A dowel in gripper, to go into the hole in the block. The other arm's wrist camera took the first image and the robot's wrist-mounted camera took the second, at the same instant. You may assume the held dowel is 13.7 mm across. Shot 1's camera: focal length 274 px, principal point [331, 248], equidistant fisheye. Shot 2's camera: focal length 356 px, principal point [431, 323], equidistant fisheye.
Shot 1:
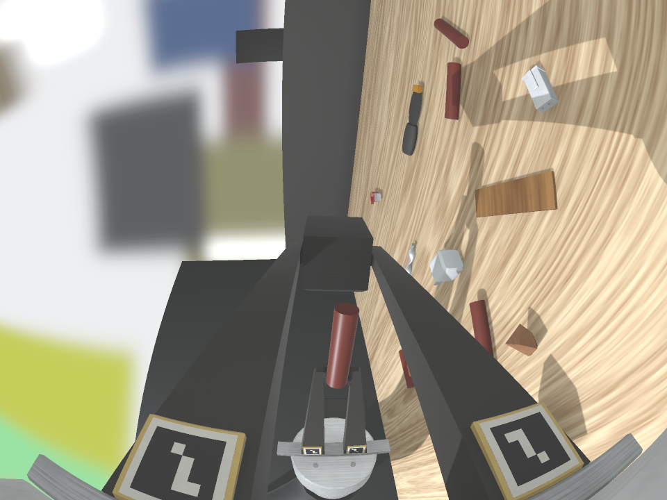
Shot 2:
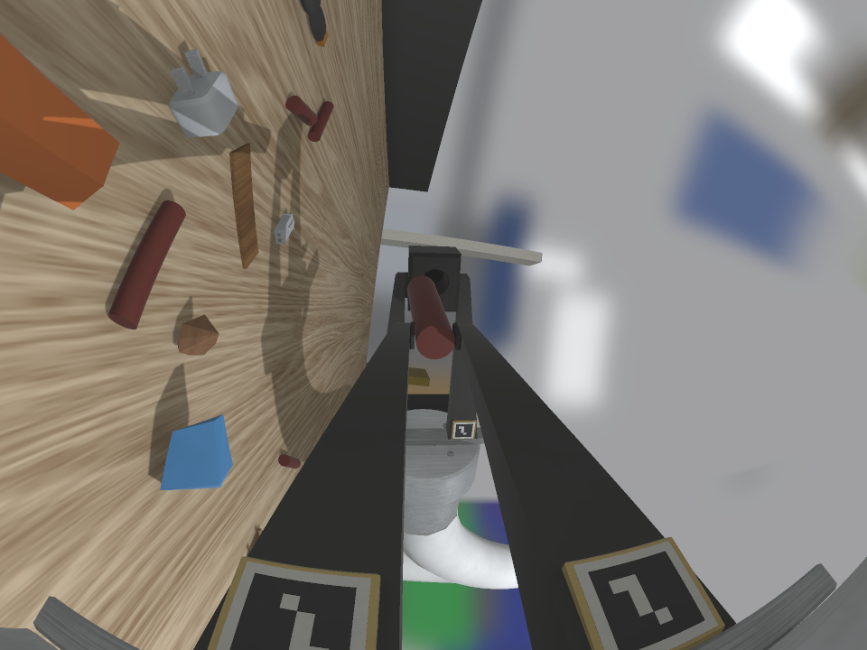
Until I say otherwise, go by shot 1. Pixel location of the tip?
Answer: [346, 308]
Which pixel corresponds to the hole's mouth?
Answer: [333, 275]
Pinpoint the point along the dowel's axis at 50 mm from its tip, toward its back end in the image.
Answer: [337, 375]
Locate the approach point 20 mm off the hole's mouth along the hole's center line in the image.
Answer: [331, 309]
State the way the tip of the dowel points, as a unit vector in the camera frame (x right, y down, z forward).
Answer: [0.09, -0.95, -0.30]
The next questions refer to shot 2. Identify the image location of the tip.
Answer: [421, 288]
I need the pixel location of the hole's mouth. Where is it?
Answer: [434, 282]
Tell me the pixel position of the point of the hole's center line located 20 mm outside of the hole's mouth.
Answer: [437, 293]
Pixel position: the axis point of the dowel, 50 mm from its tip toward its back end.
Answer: [434, 335]
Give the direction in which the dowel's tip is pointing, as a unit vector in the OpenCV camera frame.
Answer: [-0.12, -0.43, 0.90]
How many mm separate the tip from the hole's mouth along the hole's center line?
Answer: 20.9 mm
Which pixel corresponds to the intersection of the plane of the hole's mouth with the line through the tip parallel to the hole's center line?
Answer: [419, 278]
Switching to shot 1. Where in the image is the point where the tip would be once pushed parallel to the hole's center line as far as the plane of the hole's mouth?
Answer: [349, 274]
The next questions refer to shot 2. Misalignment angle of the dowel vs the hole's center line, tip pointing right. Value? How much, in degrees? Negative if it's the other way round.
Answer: -3
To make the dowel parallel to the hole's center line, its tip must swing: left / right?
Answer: Right
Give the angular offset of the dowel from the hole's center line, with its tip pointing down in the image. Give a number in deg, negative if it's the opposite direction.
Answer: -4
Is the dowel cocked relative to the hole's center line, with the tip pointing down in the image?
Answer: No
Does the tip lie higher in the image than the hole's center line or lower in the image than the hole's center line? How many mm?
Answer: Higher, 2.5 mm
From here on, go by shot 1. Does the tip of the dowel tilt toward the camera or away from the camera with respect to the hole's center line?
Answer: Away
